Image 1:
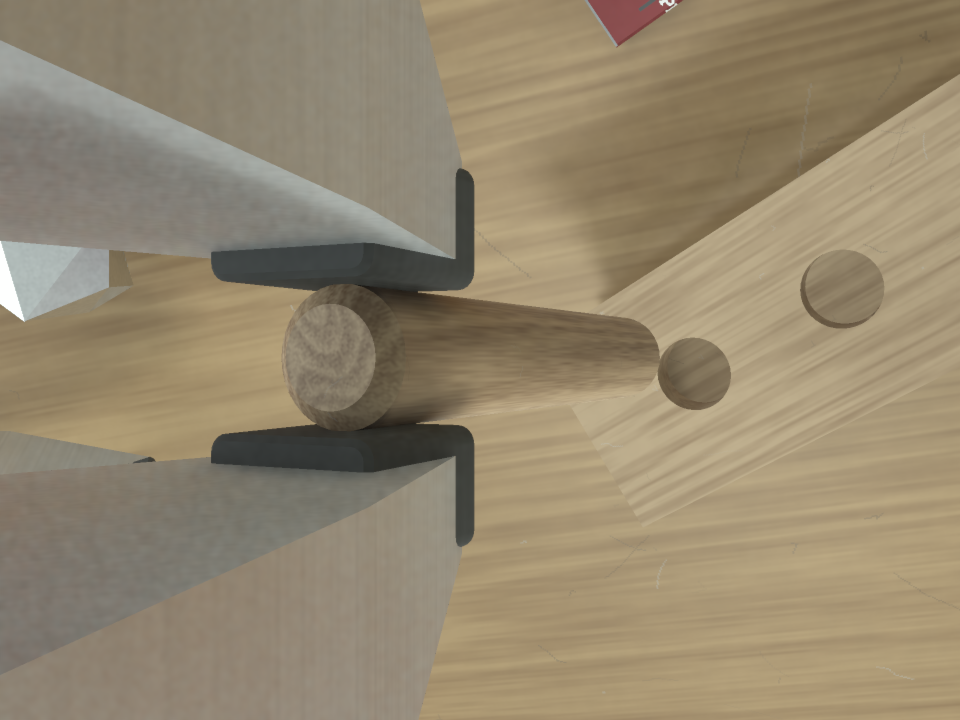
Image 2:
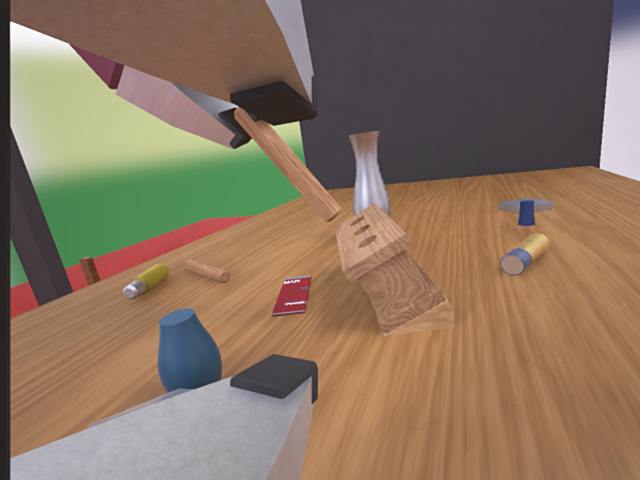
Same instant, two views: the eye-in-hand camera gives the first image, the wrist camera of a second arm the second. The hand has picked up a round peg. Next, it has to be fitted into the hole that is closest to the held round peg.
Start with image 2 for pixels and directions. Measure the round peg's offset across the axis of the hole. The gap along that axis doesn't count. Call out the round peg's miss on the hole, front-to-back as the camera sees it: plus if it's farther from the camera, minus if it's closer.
-1 mm

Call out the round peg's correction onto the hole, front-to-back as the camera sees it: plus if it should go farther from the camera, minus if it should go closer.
+1 mm

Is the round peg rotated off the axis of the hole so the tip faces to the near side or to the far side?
near side

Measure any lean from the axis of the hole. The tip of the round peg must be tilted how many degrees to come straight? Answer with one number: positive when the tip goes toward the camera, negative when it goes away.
-4°

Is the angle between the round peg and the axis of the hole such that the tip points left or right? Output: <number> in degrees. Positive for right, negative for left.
8

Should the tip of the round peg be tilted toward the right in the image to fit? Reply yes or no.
no
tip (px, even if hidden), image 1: (623, 357)
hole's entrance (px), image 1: (693, 374)
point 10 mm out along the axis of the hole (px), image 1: (678, 385)
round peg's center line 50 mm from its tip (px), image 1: (458, 357)
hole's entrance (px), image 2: (367, 241)
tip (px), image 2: (334, 217)
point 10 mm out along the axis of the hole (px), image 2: (357, 226)
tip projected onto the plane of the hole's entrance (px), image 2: (355, 249)
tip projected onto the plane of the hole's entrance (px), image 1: (661, 337)

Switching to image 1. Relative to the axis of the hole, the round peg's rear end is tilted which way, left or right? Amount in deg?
left, 1 deg

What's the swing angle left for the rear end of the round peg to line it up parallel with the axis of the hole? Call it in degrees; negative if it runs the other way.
-1
